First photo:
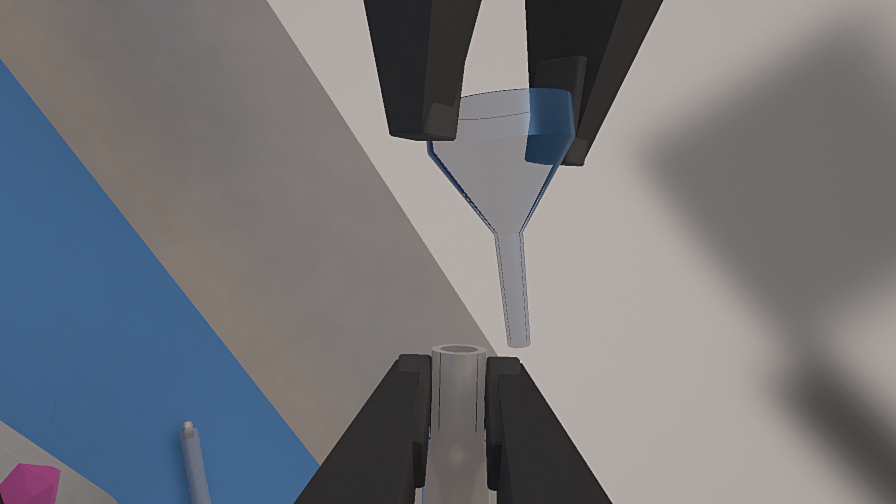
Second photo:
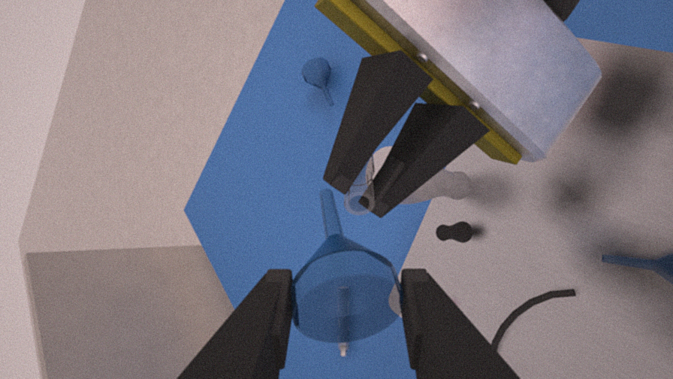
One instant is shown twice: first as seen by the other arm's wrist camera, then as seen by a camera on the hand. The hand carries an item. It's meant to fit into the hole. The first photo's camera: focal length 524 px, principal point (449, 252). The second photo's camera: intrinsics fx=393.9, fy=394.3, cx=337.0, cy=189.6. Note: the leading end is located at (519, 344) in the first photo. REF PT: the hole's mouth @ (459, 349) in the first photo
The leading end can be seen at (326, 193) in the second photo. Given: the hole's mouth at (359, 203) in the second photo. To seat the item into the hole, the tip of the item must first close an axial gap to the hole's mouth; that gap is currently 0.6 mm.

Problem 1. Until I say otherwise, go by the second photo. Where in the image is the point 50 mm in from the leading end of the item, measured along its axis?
(343, 282)
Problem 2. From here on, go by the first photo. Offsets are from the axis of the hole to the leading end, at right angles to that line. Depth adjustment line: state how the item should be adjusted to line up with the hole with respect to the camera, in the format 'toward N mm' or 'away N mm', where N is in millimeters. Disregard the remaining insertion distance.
toward 5.7 mm
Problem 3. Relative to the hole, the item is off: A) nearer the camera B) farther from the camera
B
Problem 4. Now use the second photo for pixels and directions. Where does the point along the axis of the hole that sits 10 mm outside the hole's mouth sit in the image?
(360, 218)
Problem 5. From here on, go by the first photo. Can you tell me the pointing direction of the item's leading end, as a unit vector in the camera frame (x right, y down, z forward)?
[0.10, 0.99, 0.09]
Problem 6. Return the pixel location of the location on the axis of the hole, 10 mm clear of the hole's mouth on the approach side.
(460, 309)
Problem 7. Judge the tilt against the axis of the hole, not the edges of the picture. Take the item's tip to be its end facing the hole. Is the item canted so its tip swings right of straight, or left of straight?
Right
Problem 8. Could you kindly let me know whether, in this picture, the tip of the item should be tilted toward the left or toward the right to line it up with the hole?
The tip should be tilted toward the left.
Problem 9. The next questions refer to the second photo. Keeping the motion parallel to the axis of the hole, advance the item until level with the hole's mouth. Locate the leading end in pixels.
(326, 192)
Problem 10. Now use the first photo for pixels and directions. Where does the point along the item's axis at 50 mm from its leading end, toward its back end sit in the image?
(500, 152)
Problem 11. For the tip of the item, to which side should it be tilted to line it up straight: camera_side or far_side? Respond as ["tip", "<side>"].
["tip", "camera_side"]
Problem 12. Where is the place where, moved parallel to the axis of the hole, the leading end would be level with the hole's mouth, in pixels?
(519, 347)
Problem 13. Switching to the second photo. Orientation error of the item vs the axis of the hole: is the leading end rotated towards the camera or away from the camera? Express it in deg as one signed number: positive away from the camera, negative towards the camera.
0
